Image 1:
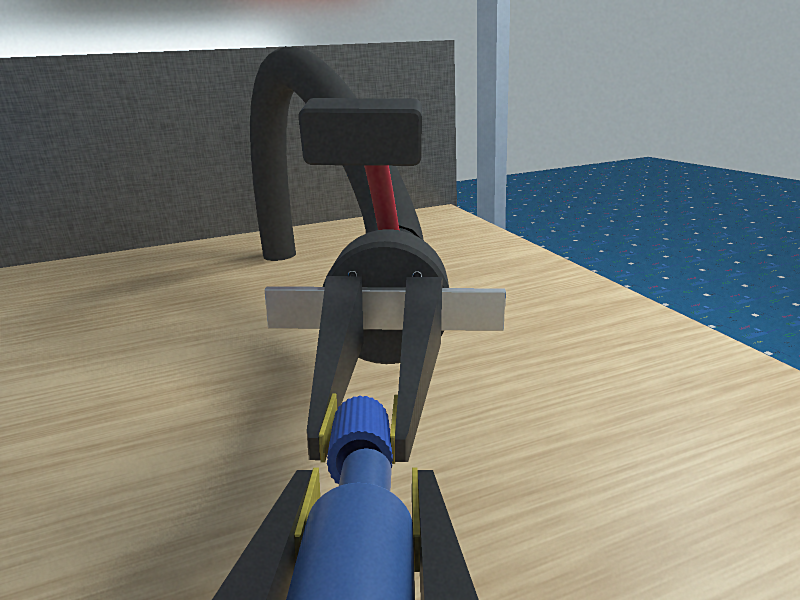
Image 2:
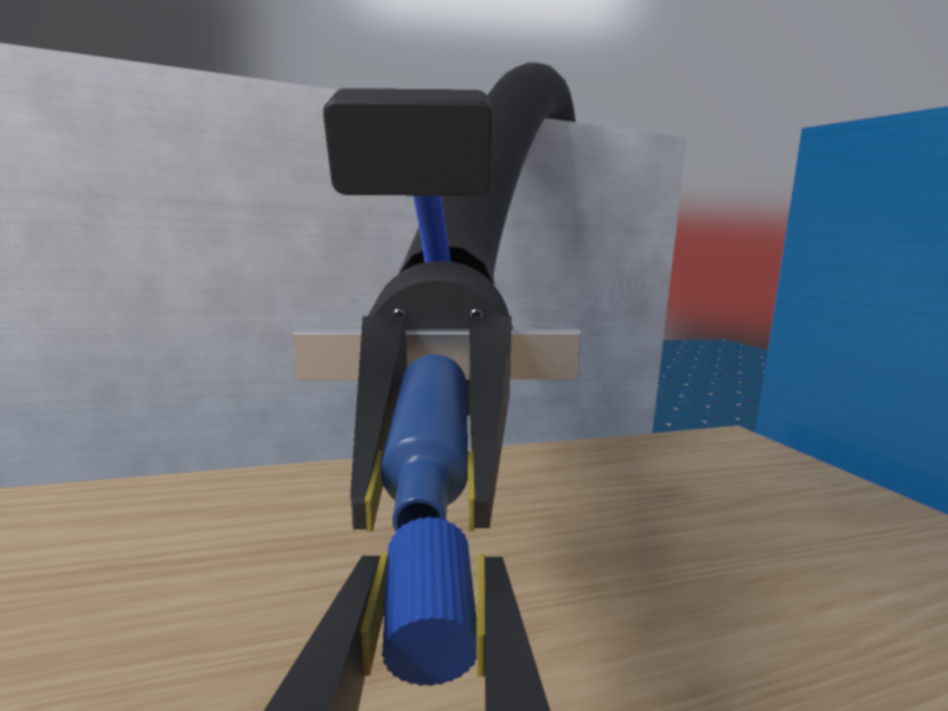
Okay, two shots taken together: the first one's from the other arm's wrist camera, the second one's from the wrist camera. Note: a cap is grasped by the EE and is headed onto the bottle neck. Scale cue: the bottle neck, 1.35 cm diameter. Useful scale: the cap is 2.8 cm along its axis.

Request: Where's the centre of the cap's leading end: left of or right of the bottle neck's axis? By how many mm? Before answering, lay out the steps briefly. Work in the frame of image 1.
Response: Leading end at [359, 461], bottle neck at [366, 469]
Gap along the axis ≈ 7.4 mm
Pushed straight on, it lands at [357, 477]
Its miss has a component of 8.1 px left
Scale that way ≈ 3.64 px/mm
Offset = 8.1 / 3.64 = 2.2 mm
Answer: left, 2.2 mm
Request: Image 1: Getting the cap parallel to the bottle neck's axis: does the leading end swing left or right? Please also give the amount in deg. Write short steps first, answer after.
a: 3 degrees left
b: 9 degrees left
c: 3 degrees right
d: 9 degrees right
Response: Leading end at [359, 461]
20 mm back along its center line: [360, 431]
If it were straight, that would be at [365, 425]
The difference has a component of 3.3 px left
At about 3.05 px/mm, that's 3.3 / 3.05 = 1.1 mm
Its rear end leans asin(1.1 / 20) = 3° that way, so its leading end points right
Answer: a
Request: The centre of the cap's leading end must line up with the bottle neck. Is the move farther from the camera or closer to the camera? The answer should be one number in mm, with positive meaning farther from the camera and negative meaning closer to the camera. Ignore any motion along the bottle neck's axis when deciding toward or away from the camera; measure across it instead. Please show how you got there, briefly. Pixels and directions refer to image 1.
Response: Image 1: leading end at [359, 461], bottle neck at [366, 469]
Image 2: leading end at [428, 549], bottle neck at [419, 521]
Let g be the gap along the axis, d the offset away from image 1's camera, and s the offset to the right in image 1
s ≈ -2.2 mm
In image 1 it looks 1.9 mm out along the axis: 0.57 g - 0.82 d - 0.01 s = 1.9
In image 2 it looks 6.1 mm out along the axis: 0.57 g + 0.79 d + 0.2 s = 6.1
Solving: g = 7.5 mm, d = 2.9 mm
Answer: -2.9
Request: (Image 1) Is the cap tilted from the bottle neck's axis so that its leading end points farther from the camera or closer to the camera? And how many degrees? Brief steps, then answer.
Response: Leading end at [359, 461]
20 mm back along its center line: [360, 431]
If it were straight, that would be at [365, 425]
The difference has a component of 6.3 px farther from the camera
At about 2.72 px/mm, that's 6.3 / 2.72 = 2.3 mm
Its rear end leans asin(2.3 / 20) = 7° that way, so its leading end points closer to the camera
Answer: closer, 7 degrees
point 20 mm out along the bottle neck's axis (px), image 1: [371, 430]
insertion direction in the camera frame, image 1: [0.00, 0.26, -0.96]
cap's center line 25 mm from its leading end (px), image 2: [431, 640]
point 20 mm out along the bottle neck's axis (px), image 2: [413, 577]
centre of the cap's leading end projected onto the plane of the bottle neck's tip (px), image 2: [430, 530]
